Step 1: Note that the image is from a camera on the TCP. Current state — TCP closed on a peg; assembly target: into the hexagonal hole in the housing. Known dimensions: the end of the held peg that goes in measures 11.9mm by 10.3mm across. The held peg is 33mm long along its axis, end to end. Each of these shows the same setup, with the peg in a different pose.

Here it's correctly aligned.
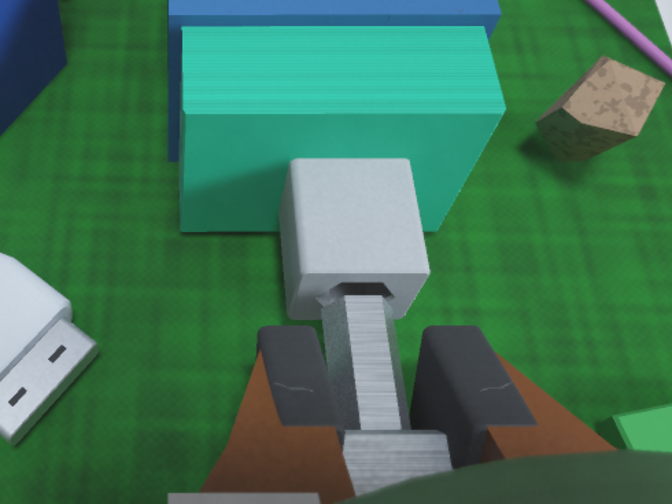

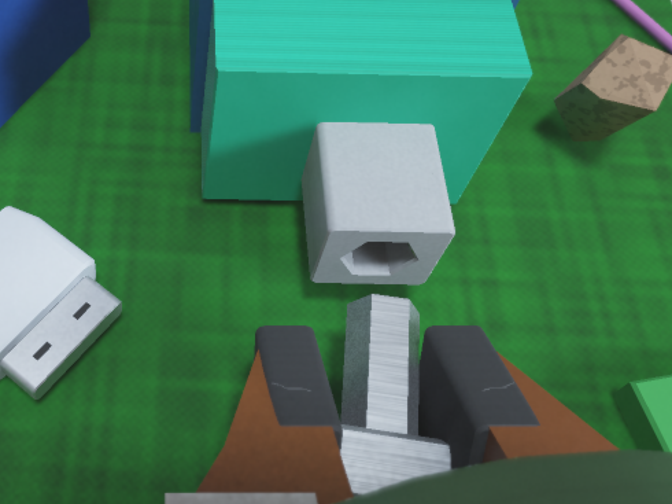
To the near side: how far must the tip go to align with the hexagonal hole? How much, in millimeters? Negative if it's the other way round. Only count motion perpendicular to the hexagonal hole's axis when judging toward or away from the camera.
1
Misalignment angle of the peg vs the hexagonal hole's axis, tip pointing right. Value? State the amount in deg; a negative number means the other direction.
9
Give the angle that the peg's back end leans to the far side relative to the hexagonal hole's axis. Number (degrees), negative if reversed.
1
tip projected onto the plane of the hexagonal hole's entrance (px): [377, 263]
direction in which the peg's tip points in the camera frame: [0.16, -0.87, 0.47]

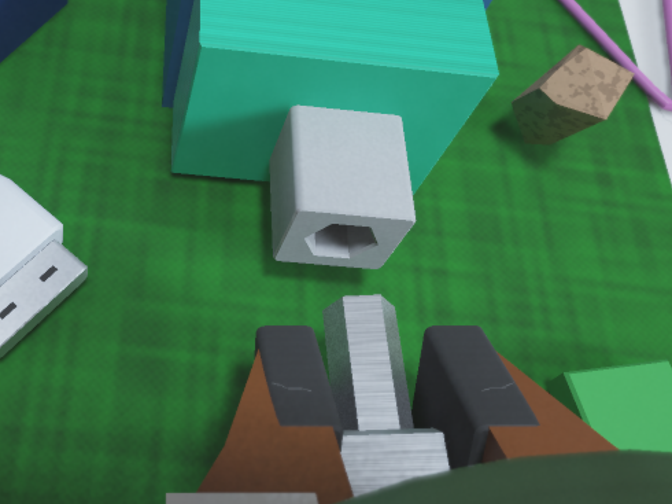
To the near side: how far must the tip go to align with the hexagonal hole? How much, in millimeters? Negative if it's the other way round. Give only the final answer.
-1
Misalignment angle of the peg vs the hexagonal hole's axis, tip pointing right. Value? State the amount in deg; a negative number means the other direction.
-2
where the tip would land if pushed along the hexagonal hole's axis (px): [351, 238]
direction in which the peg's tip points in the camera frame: [0.00, -0.86, 0.51]

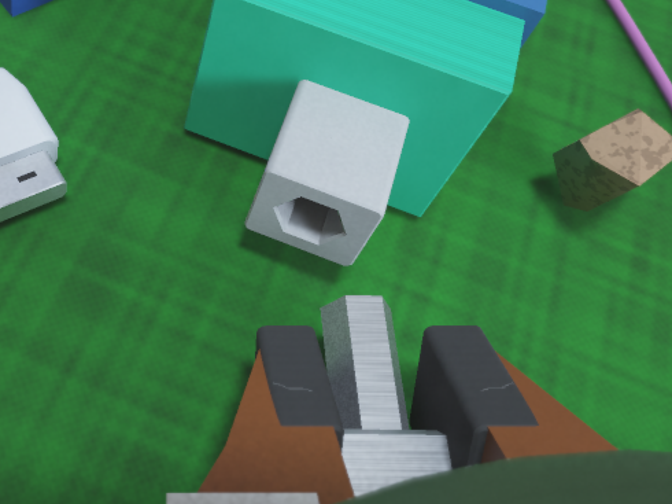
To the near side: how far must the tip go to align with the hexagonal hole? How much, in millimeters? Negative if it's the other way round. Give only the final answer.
4
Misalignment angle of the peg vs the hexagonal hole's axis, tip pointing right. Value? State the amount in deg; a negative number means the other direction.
-20
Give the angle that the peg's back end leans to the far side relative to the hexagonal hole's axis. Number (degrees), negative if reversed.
4
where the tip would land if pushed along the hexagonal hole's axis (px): [370, 253]
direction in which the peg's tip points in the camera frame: [0.00, -0.86, 0.51]

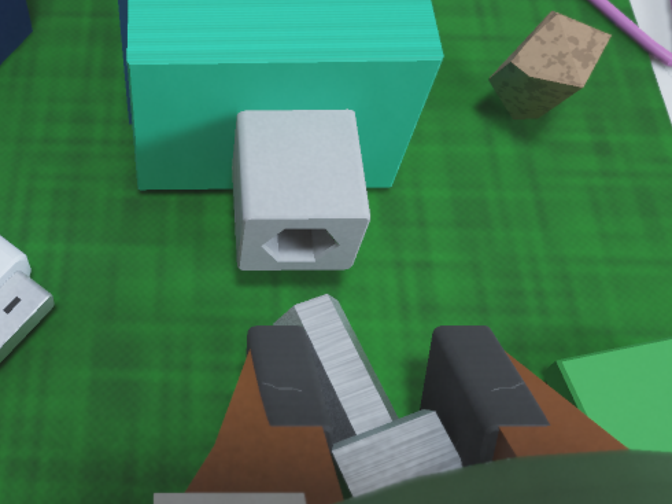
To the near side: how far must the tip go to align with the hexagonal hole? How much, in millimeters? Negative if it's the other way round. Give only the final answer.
2
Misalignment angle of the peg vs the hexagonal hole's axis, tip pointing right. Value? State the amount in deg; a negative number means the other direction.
-20
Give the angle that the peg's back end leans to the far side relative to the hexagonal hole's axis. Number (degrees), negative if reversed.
5
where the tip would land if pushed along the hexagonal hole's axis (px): [299, 251]
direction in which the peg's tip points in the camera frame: [-0.35, -0.82, 0.46]

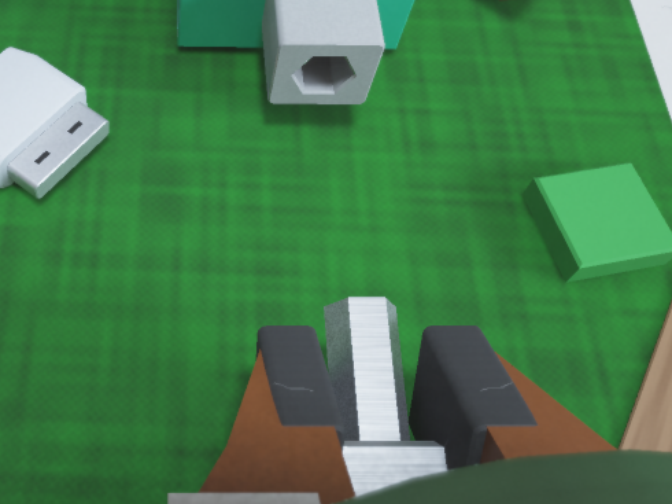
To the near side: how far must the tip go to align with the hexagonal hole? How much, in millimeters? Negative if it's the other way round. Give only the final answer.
-5
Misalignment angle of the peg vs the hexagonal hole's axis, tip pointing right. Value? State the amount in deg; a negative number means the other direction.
2
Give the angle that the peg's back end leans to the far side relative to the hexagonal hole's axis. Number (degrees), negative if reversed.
8
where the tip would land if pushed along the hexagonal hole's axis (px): [326, 59]
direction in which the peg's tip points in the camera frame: [0.01, -0.92, 0.38]

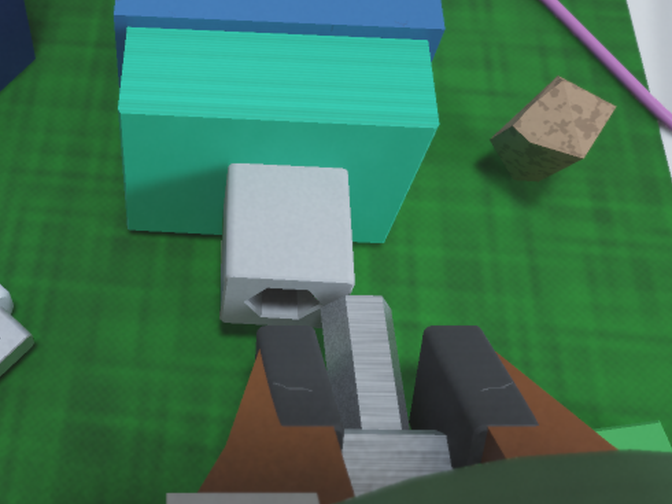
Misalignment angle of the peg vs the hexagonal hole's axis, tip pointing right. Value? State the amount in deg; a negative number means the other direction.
-4
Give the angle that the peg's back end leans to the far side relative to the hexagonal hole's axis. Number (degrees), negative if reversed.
1
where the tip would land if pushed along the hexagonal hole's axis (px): [355, 304]
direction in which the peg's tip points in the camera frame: [0.00, -0.86, 0.51]

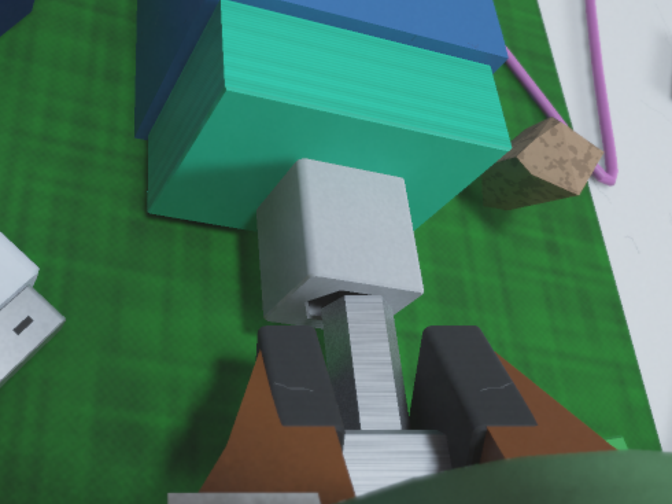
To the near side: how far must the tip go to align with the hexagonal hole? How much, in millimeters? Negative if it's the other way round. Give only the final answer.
1
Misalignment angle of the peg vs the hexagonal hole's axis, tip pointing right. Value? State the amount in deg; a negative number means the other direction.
0
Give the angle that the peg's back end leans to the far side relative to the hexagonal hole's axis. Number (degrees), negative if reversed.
0
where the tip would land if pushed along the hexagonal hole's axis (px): [356, 307]
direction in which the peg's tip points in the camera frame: [0.00, -0.86, 0.51]
